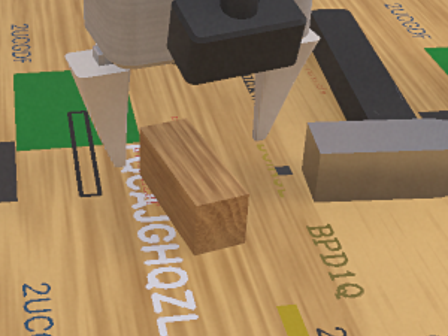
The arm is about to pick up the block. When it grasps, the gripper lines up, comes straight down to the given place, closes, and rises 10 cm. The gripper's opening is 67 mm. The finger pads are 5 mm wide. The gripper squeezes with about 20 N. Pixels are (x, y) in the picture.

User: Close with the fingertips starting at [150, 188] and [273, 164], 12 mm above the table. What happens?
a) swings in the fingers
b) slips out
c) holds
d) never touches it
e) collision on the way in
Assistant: c
